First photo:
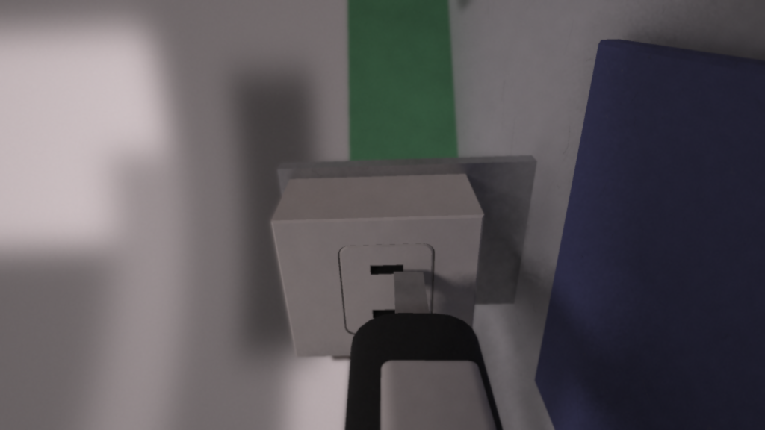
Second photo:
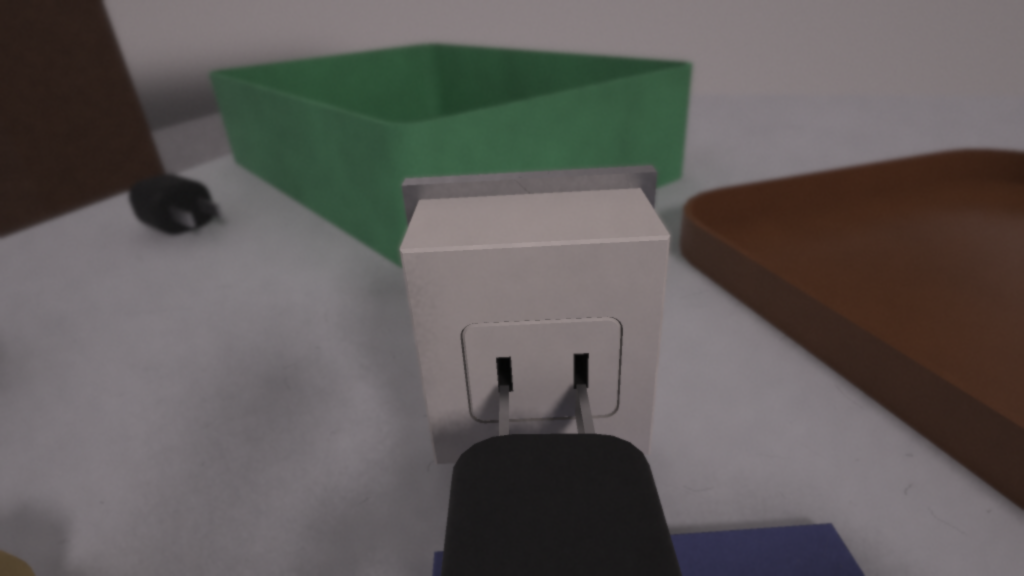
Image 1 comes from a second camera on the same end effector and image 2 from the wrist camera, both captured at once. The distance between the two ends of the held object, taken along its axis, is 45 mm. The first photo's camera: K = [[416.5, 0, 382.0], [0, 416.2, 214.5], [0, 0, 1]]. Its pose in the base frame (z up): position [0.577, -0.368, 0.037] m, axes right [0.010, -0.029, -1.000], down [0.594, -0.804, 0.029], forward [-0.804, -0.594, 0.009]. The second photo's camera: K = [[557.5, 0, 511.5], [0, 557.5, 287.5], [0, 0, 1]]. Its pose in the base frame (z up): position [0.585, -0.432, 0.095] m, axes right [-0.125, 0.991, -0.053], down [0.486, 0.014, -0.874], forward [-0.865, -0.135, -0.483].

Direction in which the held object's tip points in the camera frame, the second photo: [-0.01, -0.48, 0.88]
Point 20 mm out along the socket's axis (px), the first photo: [389, 362]
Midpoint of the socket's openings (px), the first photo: [387, 292]
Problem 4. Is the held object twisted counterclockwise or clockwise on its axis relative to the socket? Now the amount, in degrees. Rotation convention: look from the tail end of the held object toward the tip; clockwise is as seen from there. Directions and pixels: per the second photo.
Clockwise, 3°
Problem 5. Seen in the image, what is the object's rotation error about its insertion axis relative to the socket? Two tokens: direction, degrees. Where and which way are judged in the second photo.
clockwise 3
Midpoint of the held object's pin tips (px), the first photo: [406, 296]
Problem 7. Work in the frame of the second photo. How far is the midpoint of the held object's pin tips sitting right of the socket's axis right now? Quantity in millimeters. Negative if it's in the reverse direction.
-0.4
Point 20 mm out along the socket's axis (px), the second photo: [550, 464]
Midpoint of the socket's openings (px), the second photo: [542, 373]
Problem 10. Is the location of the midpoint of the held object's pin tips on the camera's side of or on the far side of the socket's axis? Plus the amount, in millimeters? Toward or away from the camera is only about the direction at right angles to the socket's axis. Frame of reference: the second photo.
Far side, 4.3 mm
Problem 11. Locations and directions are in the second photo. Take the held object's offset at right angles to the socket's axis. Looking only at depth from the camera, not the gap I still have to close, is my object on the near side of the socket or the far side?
It's on the far side.
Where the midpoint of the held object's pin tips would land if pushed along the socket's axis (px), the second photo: [541, 393]
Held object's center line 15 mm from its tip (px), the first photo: [411, 347]
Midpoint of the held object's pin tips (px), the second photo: [542, 398]
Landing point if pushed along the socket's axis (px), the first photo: [406, 292]
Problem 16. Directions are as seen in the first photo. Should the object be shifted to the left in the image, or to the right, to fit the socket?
It should be shifted to the left.
